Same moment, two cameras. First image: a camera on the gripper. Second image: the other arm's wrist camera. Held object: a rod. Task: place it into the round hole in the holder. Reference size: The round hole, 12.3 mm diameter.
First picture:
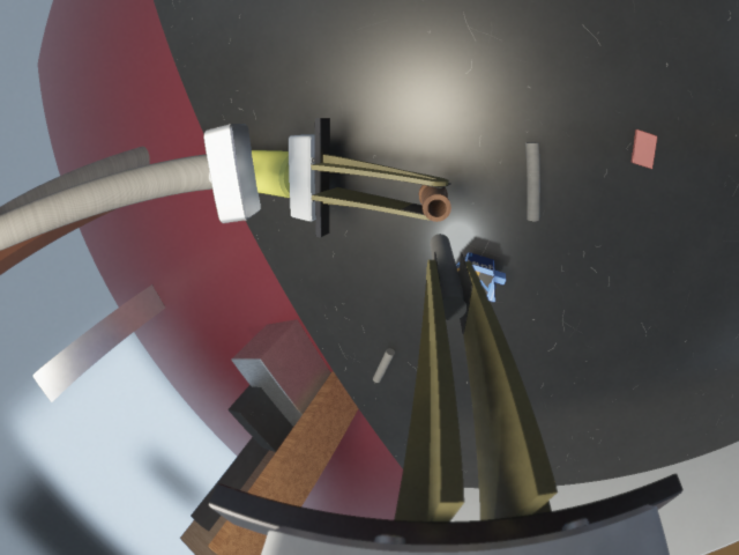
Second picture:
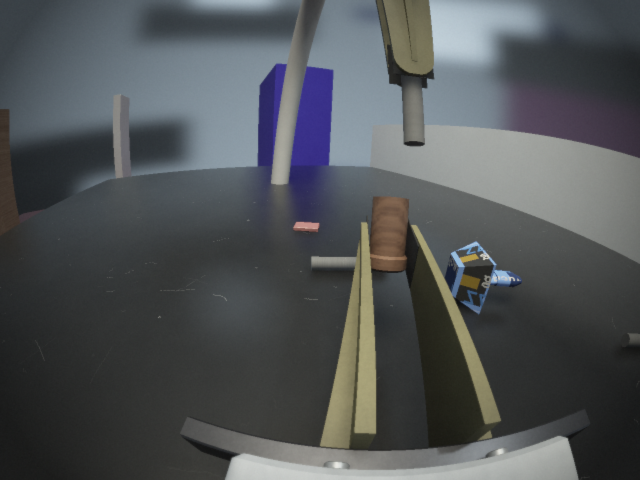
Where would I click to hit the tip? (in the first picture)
(439, 243)
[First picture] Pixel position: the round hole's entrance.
(437, 208)
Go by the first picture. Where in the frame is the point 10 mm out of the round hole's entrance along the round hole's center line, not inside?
(438, 213)
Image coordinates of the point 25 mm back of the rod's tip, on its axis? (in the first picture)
(443, 262)
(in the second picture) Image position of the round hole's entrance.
(391, 198)
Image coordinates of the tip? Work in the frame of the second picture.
(414, 143)
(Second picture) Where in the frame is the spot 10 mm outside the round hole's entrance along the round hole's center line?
(392, 178)
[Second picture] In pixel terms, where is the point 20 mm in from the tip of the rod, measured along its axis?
(413, 108)
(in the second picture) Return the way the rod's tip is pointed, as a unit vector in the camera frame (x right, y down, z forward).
[-0.04, 0.99, 0.10]
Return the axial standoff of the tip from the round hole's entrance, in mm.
29.4 mm
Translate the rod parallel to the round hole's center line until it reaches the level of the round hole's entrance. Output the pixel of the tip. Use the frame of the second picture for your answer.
(412, 200)
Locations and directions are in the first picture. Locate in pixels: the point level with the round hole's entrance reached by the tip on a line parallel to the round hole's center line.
(435, 224)
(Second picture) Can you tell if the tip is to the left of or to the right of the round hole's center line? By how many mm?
right, 10.8 mm
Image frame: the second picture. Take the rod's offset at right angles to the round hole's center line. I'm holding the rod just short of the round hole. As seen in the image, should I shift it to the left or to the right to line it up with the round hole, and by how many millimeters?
To the left, 10.8 mm
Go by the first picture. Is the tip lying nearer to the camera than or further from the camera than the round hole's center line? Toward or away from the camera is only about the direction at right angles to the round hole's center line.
further
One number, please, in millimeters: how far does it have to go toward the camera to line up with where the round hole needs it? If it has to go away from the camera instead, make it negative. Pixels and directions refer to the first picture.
+10.5 mm
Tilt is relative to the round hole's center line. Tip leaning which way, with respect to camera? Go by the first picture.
Away from the camera.
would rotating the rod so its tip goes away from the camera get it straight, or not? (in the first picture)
no
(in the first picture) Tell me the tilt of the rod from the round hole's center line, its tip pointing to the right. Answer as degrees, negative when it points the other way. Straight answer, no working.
0
